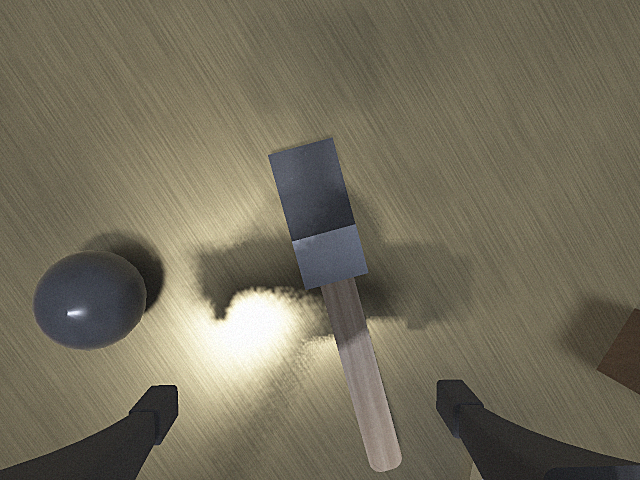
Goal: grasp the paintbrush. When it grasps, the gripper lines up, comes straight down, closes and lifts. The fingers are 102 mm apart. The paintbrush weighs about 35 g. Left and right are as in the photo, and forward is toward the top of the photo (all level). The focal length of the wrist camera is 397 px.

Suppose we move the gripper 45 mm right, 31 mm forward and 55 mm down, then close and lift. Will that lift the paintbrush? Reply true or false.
true
